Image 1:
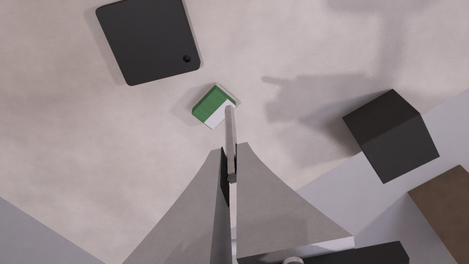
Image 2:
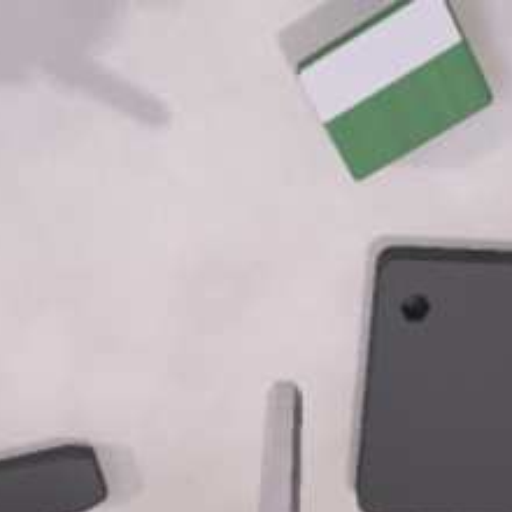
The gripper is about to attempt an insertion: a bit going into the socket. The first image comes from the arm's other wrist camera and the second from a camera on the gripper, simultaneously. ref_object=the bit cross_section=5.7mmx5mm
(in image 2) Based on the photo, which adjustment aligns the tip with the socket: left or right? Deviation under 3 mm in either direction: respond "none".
right
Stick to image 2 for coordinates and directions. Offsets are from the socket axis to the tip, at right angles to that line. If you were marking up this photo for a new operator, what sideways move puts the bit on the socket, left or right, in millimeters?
Right, 27 mm
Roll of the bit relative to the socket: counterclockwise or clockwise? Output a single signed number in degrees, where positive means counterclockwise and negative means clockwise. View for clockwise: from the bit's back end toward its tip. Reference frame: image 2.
1
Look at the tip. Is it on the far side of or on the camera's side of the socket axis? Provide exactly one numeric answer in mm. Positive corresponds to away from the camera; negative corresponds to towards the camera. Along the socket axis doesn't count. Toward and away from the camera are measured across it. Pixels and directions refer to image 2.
-21
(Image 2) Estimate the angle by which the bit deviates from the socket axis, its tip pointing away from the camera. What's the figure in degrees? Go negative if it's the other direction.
-5
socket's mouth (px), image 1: [186, 58]
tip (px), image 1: [229, 108]
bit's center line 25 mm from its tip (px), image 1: [230, 124]
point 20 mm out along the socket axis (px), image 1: [183, 67]
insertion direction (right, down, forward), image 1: [-0.02, -0.51, 0.86]
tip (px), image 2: [284, 393]
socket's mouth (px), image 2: [415, 308]
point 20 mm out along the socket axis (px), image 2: [427, 339]
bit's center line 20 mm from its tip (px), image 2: [281, 459]
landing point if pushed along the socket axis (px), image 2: [275, 245]
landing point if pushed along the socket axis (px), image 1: [228, 64]
